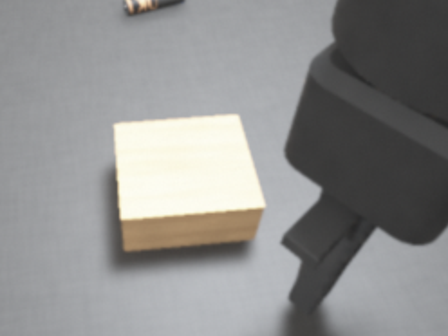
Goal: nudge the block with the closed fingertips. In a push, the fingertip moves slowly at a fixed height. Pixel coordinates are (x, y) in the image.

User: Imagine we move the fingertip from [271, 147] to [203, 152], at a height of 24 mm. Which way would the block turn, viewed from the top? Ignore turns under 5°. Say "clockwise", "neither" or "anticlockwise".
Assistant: anticlockwise
